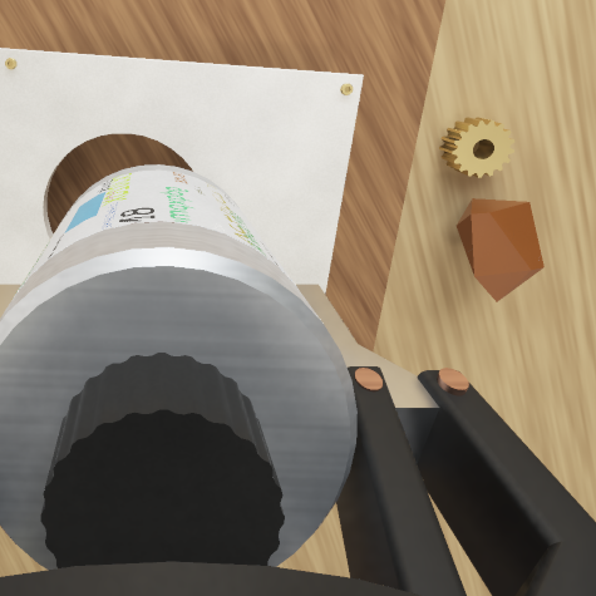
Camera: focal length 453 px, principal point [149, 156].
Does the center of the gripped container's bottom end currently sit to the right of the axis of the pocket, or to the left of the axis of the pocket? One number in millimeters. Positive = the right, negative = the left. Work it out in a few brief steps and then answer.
Leading end at [154, 261], pocket at [123, 214]
Gap along the axis ≈ 40.4 mm
Pushed straight in, it lands at [160, 216]
Its miss has a component of 36.5 px to the right
Scale that way ≈ 2.48 px/mm
Offset = 36.5 / 2.48 = 14.7 mm
Answer: 14.7
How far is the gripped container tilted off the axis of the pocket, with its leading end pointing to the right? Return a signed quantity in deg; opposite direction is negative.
-3
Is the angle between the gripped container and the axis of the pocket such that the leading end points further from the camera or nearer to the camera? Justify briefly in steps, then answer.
If it were straight, the gripped container would be seen about 26° from end-on
It's seen about 22° from end-on
Its rear end leans 26 - 22 = 4° nearer to the camera, so its leading end points further from the camera
Answer: Further
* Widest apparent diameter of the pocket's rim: 164 px
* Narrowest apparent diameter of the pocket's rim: 154 px
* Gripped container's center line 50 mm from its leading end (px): [157, 355]
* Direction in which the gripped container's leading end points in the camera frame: [0.00, -0.16, 0.99]
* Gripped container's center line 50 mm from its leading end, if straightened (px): [140, 367]
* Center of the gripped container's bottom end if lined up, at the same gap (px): [107, 257]
